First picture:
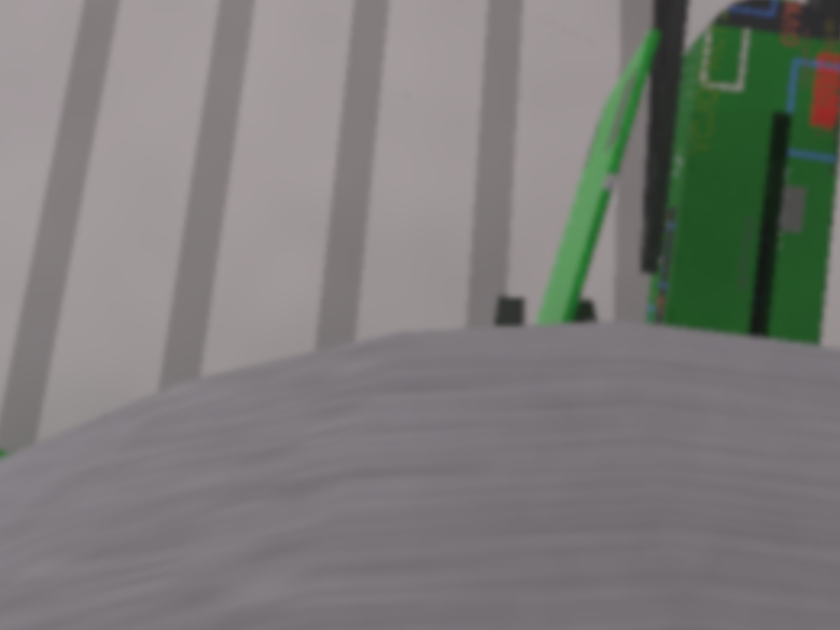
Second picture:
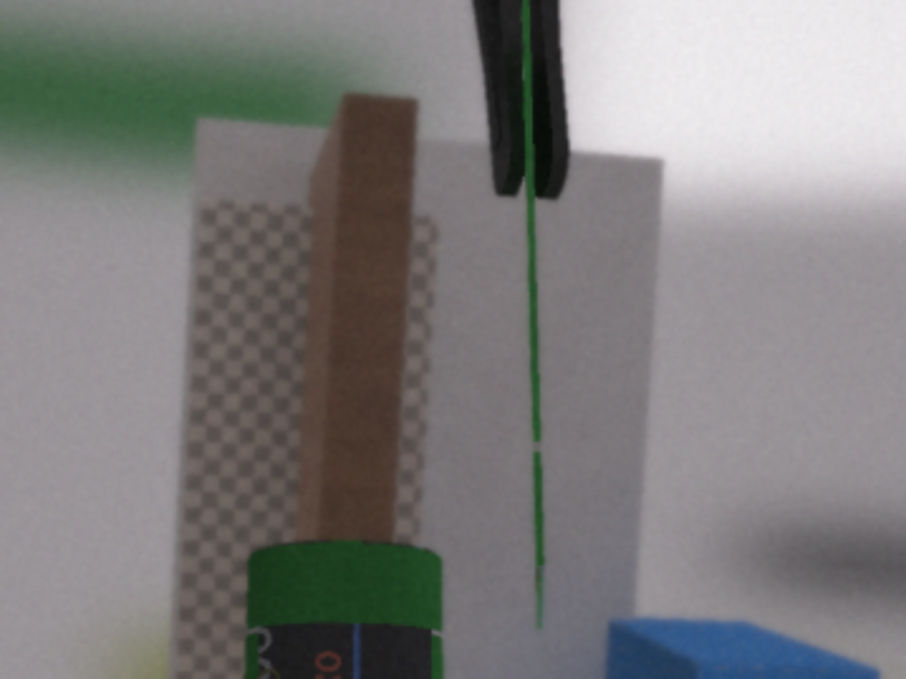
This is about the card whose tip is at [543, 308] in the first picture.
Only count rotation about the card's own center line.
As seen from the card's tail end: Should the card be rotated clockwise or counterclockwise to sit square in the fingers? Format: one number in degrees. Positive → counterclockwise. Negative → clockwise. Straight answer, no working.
15

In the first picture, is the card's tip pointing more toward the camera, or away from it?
Away
